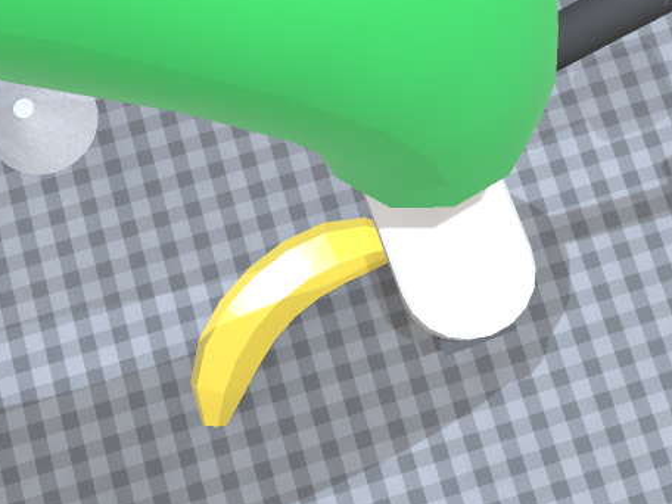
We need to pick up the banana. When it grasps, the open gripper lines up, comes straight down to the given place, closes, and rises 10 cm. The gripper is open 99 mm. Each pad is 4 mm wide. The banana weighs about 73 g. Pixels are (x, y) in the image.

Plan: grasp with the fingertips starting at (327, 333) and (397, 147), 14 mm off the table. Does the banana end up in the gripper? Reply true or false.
false
